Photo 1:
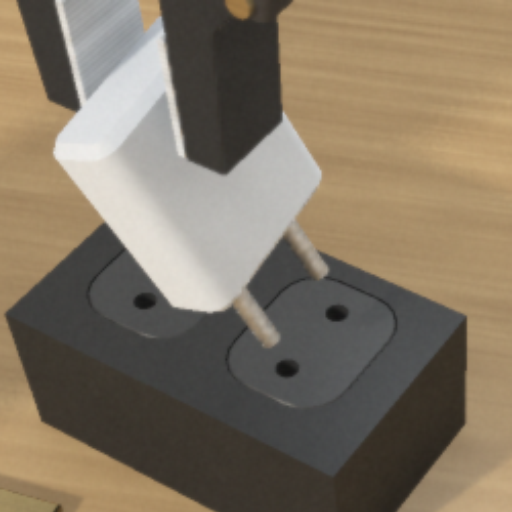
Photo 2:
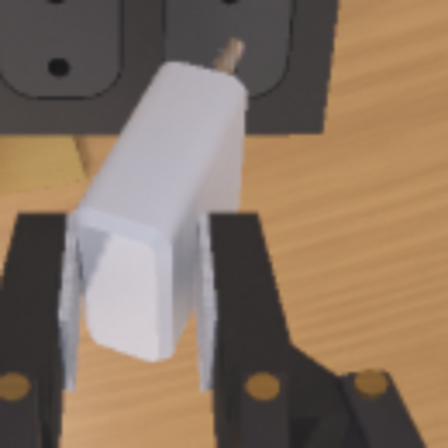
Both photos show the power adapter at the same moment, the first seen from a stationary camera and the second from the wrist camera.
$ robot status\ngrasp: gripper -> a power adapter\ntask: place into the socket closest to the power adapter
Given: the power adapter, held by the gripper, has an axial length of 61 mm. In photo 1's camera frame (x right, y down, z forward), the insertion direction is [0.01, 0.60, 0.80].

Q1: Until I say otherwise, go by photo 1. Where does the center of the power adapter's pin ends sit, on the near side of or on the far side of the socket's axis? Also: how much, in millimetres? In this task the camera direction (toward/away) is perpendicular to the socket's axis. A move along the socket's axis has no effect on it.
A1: near side, 3.2 mm
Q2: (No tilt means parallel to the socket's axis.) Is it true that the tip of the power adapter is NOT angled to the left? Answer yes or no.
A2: yes
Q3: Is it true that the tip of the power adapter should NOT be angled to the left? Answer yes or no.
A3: no
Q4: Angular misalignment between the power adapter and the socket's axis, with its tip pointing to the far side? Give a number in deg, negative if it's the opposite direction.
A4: -7
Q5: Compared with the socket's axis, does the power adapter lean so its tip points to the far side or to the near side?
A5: near side
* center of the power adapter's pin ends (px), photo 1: (296, 307)
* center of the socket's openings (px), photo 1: (312, 340)
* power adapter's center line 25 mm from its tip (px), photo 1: (235, 221)
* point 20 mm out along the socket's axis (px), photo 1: (305, 273)
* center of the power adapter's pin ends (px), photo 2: (233, 79)
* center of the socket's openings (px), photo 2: (228, 31)
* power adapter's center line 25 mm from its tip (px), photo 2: (193, 157)
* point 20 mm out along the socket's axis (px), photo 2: (236, 78)
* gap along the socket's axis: 13.7 mm
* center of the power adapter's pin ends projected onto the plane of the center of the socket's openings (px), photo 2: (227, 47)
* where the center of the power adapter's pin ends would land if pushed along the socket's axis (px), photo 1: (302, 352)
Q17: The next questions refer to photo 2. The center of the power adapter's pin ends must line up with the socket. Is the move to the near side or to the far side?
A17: near side
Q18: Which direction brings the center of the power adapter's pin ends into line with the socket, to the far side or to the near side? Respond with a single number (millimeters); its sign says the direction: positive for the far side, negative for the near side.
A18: -4.0
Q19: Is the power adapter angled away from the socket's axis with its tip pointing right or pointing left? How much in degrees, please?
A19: right, 24°
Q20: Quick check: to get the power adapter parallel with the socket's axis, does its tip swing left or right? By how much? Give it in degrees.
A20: left, 24°
